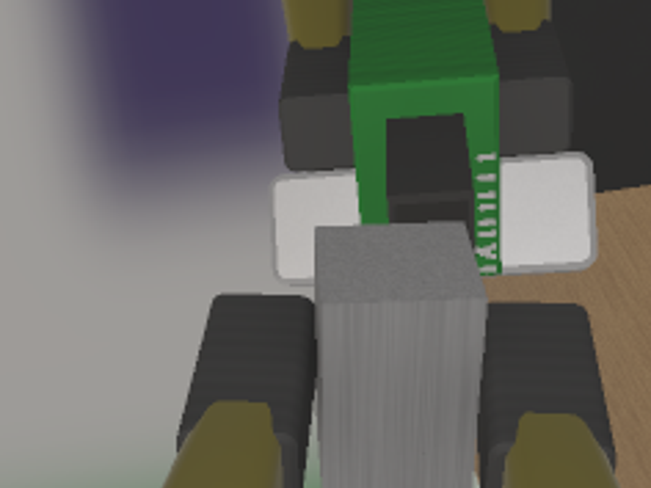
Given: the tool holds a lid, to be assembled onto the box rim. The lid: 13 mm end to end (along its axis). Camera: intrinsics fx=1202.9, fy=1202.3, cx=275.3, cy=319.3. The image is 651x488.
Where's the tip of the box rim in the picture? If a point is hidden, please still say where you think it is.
(433, 269)
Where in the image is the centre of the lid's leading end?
(385, 327)
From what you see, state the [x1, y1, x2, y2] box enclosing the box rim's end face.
[386, 190, 477, 342]
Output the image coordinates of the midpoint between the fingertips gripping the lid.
(395, 341)
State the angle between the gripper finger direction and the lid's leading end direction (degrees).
7
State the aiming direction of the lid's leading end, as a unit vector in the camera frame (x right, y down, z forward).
[-0.02, -0.56, 0.83]
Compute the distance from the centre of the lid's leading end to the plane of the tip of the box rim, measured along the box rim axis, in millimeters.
11.3
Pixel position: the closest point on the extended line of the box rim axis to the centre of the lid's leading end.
(438, 335)
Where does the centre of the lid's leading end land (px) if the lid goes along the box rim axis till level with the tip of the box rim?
(385, 262)
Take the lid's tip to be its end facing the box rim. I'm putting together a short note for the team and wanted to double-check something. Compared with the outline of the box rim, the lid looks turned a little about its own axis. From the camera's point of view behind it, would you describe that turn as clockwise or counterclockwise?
Clockwise
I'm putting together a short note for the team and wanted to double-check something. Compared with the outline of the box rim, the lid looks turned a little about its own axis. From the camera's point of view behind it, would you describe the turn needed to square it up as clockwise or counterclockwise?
Counterclockwise
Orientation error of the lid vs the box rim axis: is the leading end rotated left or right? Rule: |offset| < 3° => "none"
Left
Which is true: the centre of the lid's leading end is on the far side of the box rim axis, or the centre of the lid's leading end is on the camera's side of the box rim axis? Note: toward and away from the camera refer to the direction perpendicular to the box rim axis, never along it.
Camera's side
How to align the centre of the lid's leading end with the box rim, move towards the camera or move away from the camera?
Away
